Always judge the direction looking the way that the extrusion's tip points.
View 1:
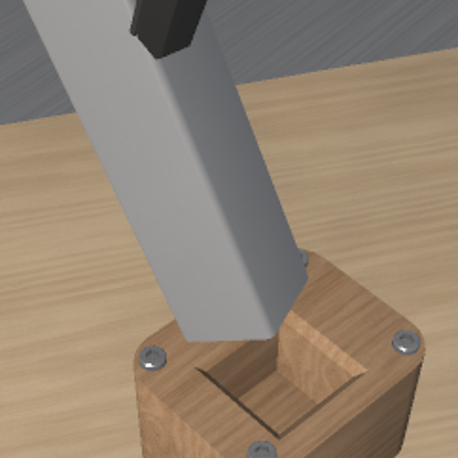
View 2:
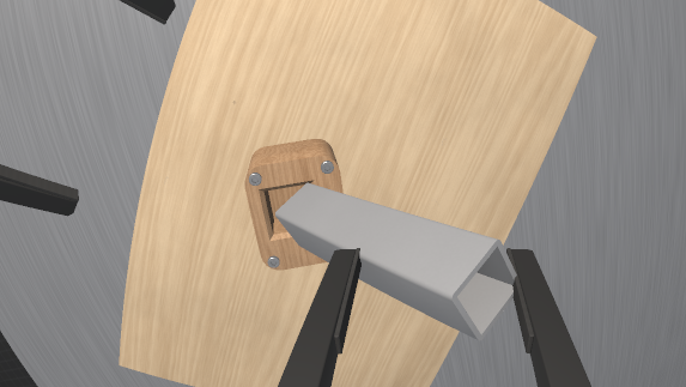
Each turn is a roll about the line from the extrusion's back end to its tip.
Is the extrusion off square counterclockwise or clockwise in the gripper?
Counterclockwise
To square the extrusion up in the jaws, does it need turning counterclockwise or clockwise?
Clockwise
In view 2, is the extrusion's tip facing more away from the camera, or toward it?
Away
